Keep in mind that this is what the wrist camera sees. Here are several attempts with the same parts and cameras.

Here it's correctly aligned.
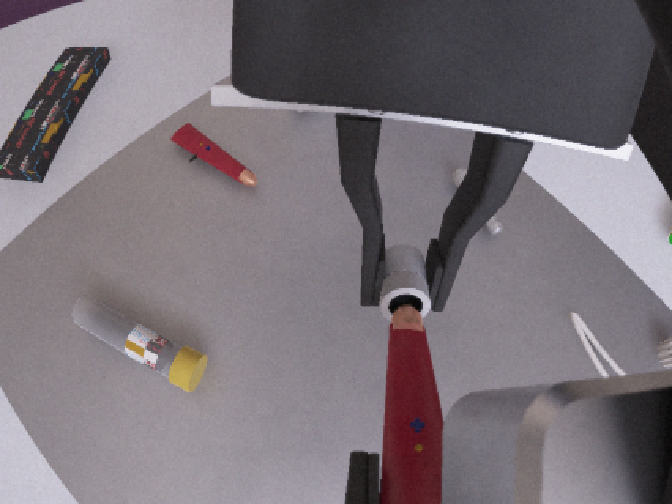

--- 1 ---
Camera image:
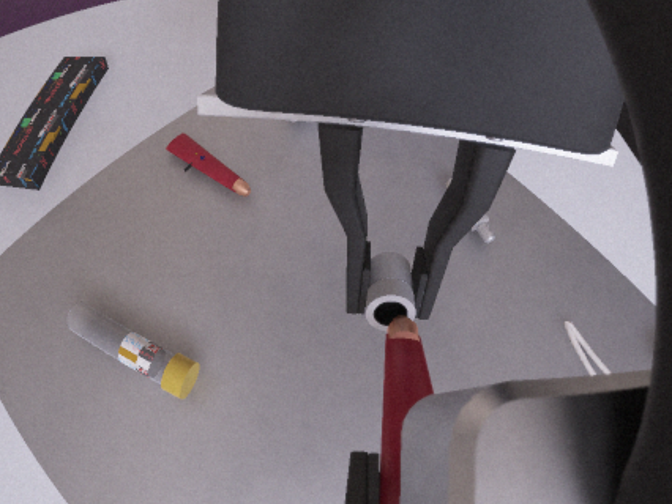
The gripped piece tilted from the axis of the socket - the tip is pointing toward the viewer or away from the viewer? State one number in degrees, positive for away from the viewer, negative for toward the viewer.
3.9
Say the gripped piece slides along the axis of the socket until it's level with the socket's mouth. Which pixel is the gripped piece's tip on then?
(401, 320)
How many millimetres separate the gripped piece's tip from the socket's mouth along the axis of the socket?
0 mm

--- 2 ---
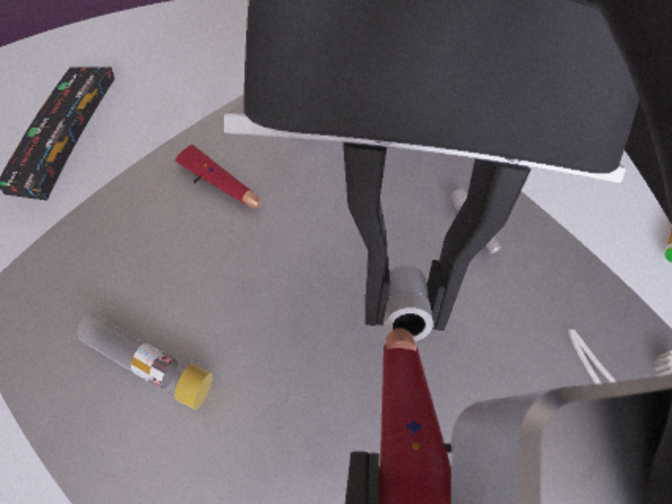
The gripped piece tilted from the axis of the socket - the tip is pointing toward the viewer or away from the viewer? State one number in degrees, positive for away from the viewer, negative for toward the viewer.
8.5
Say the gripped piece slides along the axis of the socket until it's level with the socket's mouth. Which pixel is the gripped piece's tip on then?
(398, 329)
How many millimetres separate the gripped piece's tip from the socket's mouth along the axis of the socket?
2 mm

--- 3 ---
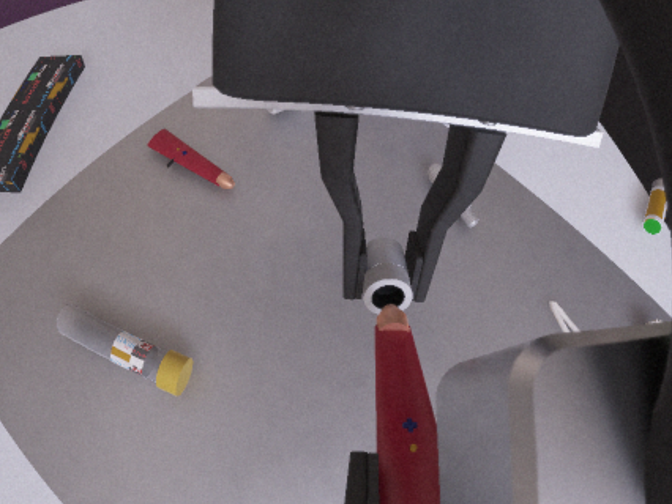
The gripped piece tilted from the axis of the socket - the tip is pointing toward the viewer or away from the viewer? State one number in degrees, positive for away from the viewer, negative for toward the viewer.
0.0
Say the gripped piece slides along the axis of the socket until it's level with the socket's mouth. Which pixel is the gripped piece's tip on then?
(388, 297)
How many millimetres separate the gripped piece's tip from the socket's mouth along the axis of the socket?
6 mm

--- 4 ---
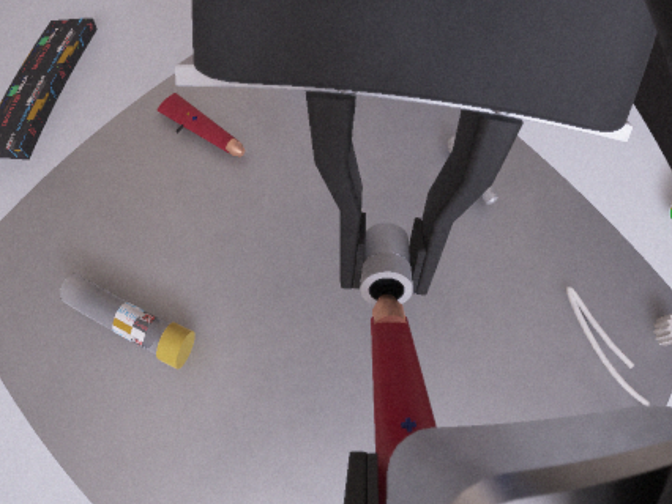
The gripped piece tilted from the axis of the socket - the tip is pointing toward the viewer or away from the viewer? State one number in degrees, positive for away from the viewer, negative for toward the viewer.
0.3
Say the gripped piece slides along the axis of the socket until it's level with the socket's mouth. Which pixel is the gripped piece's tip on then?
(386, 296)
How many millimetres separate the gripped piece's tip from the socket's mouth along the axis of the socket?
2 mm

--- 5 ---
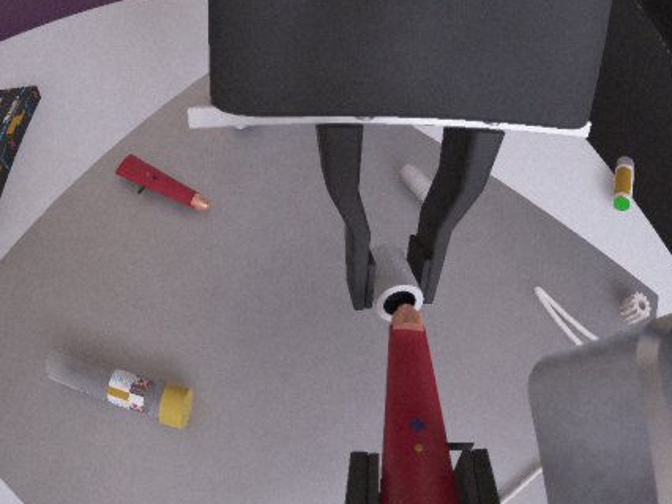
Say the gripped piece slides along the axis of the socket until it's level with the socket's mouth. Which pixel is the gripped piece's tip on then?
(402, 299)
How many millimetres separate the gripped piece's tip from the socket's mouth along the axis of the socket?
5 mm

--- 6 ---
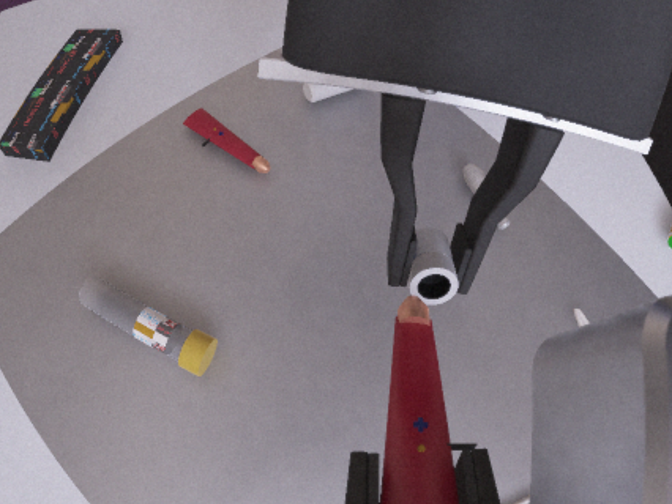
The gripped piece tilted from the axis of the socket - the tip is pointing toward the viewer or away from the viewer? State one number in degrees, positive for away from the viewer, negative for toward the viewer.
-3.9
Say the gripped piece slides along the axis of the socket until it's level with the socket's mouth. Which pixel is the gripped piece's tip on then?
(411, 285)
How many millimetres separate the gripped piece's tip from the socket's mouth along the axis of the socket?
7 mm

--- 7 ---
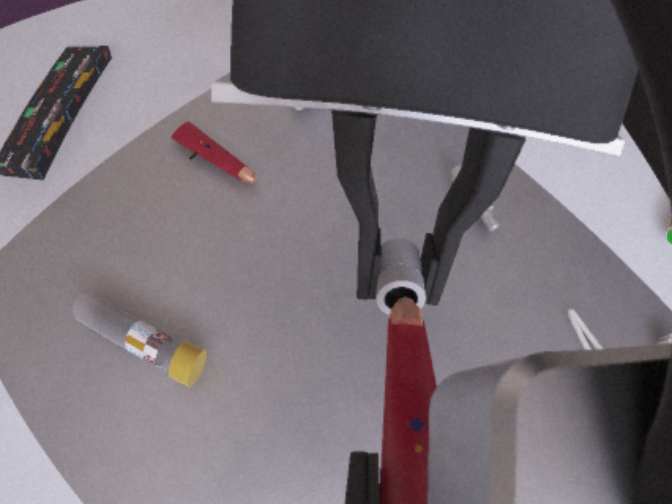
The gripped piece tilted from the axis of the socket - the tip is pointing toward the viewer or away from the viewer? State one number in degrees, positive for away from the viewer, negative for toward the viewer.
-3.2
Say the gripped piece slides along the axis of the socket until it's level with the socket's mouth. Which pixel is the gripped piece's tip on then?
(404, 292)
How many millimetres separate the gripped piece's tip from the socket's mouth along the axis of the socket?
5 mm
